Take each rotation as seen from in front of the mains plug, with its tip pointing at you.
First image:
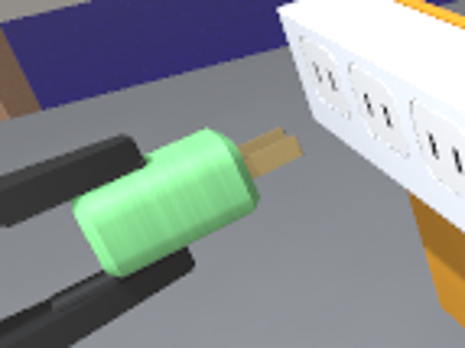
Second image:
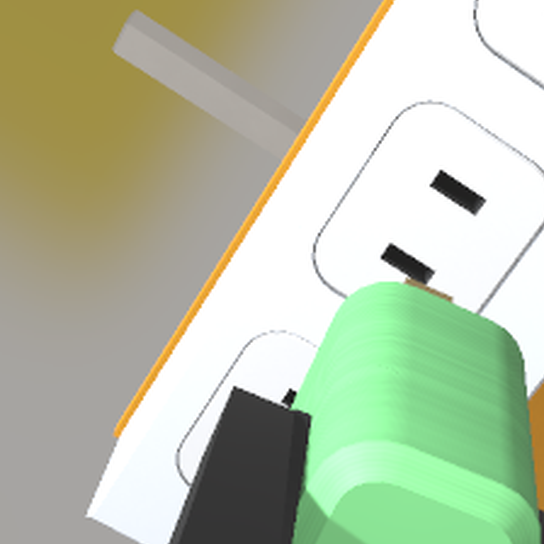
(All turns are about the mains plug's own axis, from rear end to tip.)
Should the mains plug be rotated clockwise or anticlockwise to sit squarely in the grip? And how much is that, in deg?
0°
